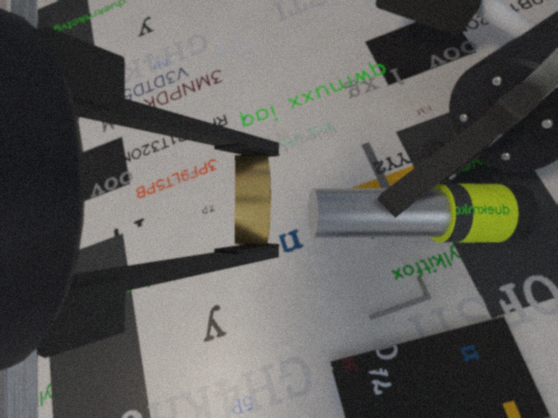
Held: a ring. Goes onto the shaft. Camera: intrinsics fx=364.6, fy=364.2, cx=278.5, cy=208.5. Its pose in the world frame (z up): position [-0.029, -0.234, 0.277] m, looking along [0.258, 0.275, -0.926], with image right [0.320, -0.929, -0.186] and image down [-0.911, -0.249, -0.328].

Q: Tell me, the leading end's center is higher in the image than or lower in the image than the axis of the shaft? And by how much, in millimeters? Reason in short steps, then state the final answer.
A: Leading end at (266, 199), shaft at (312, 213)
Gap along the axis ≈ 24.0 mm
Pushed straight on, it lands at (317, 200)
Its miss has a component of 13.0 px up in the image
Scale that way ≈ 2.04 px/mm
Offset = 13.0 / 2.04 = 6.4 mm
So: higher, 6.4 mm
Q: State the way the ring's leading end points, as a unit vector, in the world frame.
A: [0.35, -0.89, -0.30]
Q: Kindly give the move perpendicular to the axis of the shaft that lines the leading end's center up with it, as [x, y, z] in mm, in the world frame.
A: [-3.5, 2.3, -11.2]
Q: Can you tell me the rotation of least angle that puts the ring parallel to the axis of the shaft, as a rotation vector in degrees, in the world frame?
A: [0, 0, 0]
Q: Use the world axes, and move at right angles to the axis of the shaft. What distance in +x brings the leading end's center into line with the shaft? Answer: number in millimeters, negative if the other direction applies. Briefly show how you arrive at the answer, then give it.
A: Move down in the image ≈ 6.4 mm, along [-0.91, -0.25, -0.33]
Move away from the camera ≈ 10.1 mm, along [0.22, 0.38, -0.90]
x: 6.4 × -0.91 + 10.1 × 0.22 = -3.6 mm
So: -3.6
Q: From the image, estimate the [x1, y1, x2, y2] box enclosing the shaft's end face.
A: [307, 188, 318, 238]
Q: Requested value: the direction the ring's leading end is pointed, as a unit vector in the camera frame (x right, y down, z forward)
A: [0.99, 0.00, 0.12]
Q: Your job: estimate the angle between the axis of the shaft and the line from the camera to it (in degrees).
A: 78°
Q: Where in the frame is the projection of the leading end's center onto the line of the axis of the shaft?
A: (264, 213)
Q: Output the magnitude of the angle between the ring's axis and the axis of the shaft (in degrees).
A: 0°
